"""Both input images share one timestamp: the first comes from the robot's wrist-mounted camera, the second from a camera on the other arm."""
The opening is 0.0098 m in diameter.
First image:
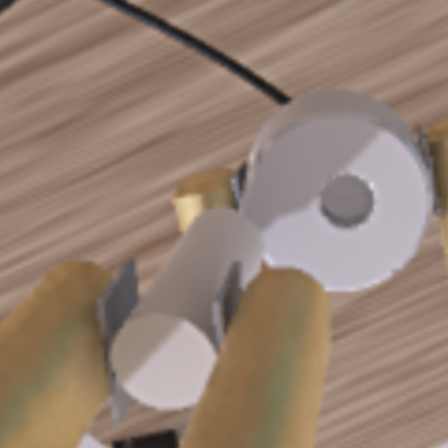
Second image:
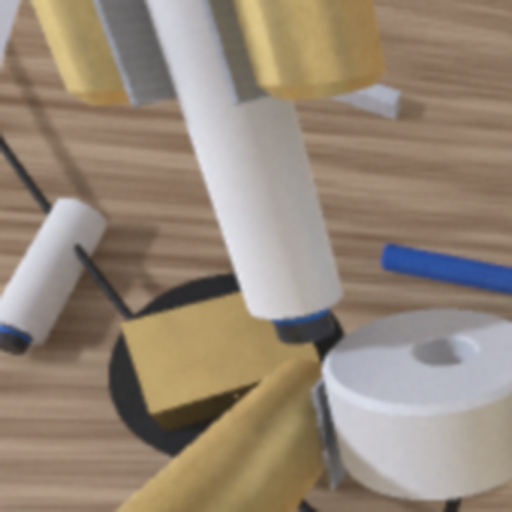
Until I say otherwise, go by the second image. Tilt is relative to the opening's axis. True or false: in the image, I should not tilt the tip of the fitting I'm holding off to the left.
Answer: False

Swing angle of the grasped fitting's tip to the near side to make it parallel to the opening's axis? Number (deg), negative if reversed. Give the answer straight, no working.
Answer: -4

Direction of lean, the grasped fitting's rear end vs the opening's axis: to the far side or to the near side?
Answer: Far side

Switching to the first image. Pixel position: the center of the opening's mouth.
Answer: [347, 201]

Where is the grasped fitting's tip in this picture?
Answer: [229, 235]

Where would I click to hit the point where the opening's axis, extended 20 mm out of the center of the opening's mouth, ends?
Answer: [352, 242]

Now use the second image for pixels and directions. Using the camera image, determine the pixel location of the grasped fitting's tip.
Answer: [306, 333]

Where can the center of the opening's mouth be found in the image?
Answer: [445, 350]

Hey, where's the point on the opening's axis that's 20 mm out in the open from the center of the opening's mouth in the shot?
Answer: [431, 227]

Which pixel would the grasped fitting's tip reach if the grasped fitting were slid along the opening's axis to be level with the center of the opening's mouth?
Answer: [309, 346]

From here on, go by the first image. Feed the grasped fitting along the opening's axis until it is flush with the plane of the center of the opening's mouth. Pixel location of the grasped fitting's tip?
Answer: [230, 231]

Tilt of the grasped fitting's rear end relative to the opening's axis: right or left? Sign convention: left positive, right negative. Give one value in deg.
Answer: 5

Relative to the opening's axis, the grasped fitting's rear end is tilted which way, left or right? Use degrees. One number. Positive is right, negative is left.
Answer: -5
